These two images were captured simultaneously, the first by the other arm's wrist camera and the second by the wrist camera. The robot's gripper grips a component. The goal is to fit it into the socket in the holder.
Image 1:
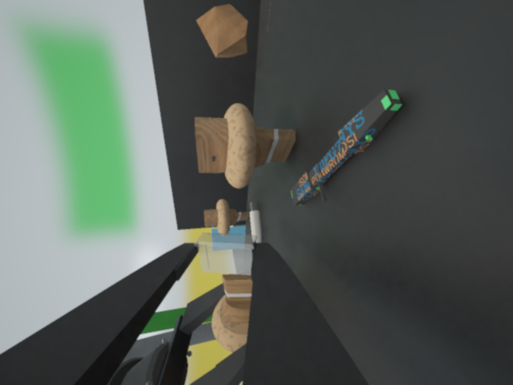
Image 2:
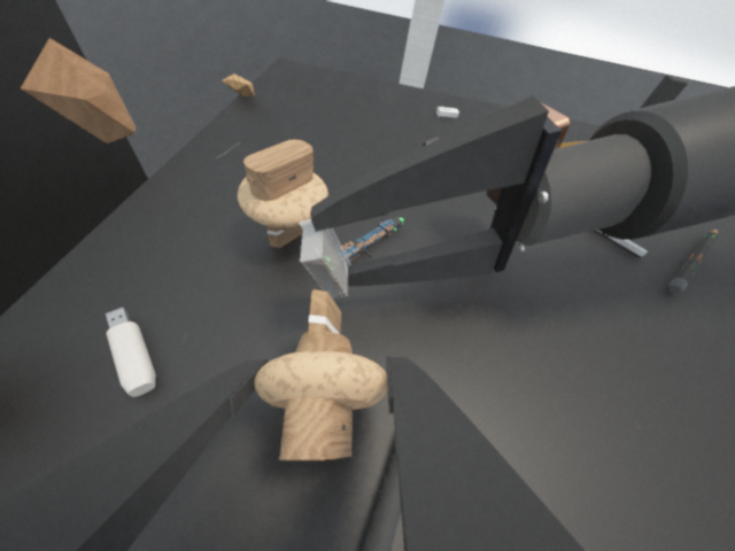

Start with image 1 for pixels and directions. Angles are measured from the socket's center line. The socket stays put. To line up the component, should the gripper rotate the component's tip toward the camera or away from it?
Rotate the tip 2° away from the camera.
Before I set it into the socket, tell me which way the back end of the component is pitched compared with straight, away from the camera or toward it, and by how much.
Away from the camera by 2°
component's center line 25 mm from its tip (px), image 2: [325, 352]
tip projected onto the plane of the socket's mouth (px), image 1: [241, 268]
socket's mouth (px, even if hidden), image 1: [229, 268]
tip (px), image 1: [242, 276]
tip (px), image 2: [328, 303]
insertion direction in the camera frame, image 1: [-0.04, -0.94, -0.35]
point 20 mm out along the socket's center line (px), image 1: [231, 291]
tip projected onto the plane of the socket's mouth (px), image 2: [329, 290]
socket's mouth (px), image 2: [326, 281]
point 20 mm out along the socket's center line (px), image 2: [325, 318]
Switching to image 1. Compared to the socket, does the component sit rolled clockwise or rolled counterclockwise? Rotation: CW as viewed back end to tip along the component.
clockwise
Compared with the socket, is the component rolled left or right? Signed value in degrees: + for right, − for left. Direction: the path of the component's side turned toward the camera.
4
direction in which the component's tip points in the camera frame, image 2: [-0.01, -0.88, 0.47]
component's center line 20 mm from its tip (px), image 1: [245, 297]
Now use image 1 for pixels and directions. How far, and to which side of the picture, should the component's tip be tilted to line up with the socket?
4° to the right
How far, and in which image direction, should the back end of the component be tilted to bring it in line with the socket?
4° to the left
